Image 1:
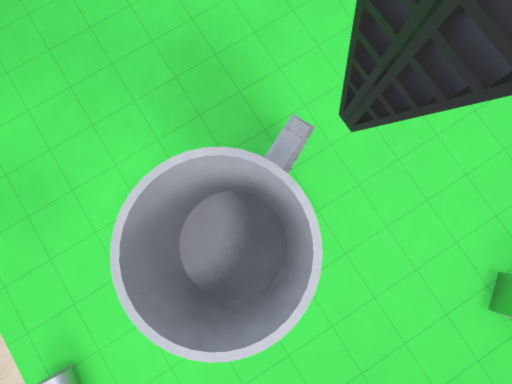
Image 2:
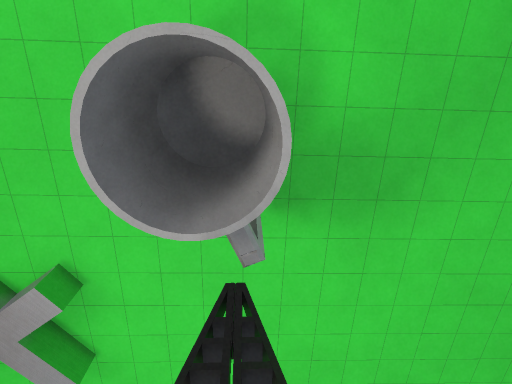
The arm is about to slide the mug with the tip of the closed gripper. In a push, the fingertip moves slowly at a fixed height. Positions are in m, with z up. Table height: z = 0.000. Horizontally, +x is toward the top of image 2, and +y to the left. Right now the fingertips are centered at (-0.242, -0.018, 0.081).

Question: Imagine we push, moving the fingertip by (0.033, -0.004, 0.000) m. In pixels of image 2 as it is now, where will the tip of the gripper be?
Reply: (241, 238)

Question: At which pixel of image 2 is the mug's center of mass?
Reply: (208, 133)

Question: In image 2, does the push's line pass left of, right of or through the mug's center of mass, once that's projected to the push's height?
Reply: Right of it

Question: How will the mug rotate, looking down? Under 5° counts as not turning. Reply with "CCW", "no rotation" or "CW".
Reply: CCW

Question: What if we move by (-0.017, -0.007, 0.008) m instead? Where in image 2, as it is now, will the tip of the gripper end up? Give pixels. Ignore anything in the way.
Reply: (248, 324)

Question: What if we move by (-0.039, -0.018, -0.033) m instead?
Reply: (262, 302)

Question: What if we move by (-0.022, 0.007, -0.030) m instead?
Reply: (227, 286)

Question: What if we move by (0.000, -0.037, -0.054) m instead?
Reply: (287, 240)
